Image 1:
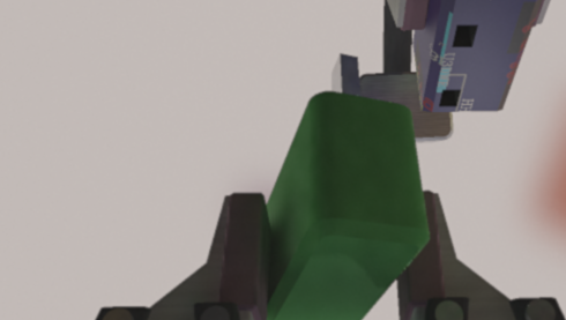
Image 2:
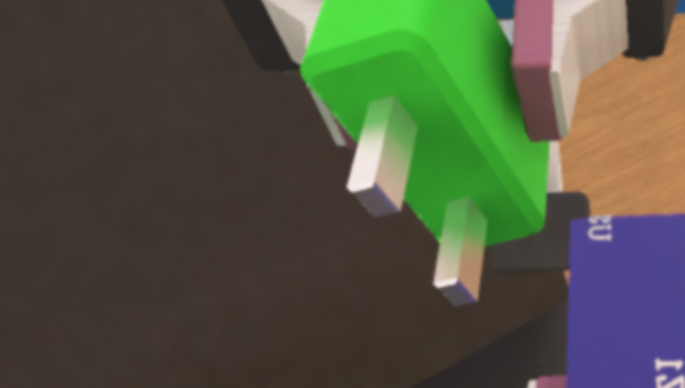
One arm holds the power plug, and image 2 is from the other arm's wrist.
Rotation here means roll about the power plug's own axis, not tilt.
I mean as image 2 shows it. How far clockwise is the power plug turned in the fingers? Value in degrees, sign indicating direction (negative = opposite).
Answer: -17
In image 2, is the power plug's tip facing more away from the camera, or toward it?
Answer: Toward
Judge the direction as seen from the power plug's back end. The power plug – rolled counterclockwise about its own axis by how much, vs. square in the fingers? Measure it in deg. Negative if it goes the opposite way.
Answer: -17
